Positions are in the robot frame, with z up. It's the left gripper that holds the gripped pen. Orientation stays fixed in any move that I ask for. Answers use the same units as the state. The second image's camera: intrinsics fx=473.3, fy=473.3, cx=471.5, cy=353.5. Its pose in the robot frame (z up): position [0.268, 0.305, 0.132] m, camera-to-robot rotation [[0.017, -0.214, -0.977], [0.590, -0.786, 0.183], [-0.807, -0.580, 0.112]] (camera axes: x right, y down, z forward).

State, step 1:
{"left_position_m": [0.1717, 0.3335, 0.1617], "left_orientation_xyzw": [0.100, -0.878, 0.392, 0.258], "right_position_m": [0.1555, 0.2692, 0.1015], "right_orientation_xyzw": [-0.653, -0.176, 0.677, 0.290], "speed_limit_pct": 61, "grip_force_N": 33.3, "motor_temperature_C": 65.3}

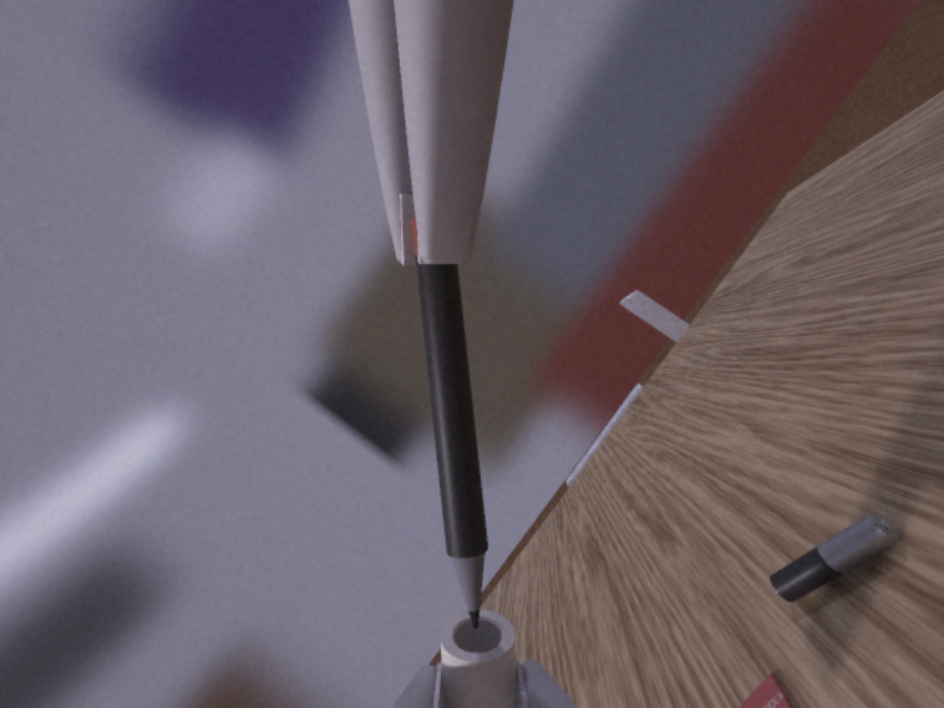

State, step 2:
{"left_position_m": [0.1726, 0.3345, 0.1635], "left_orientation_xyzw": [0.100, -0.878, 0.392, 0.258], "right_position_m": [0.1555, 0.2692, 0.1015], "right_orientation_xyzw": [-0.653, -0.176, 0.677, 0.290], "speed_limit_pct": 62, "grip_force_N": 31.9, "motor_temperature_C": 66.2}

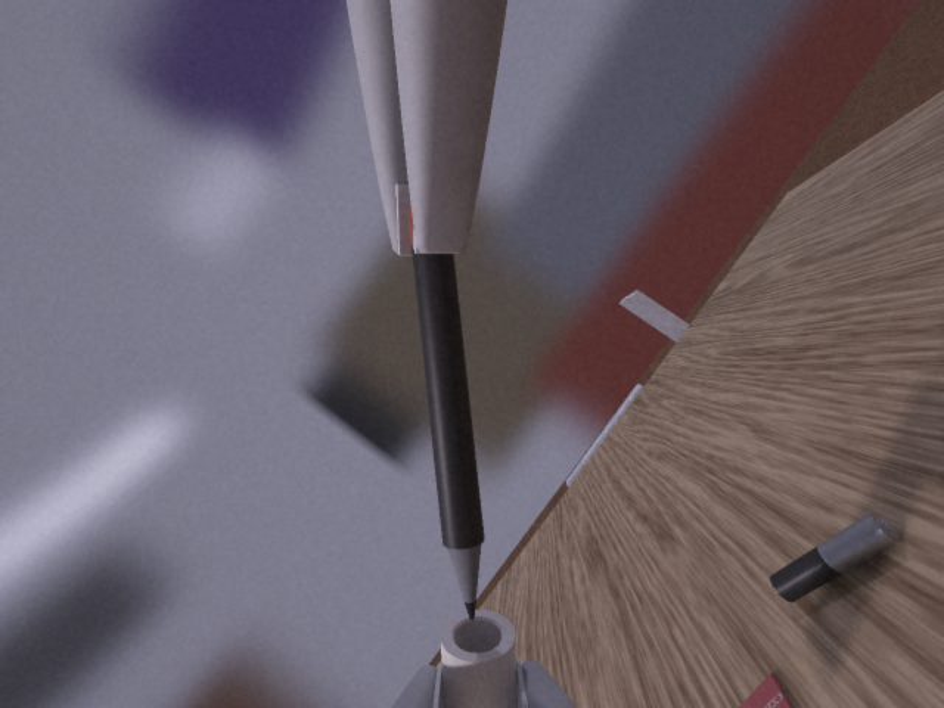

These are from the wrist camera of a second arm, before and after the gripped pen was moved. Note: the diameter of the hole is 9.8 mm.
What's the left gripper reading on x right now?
0.1726

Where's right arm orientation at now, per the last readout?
[-0.653, -0.176, 0.677, 0.290]

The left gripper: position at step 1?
[0.1717, 0.3335, 0.1617]
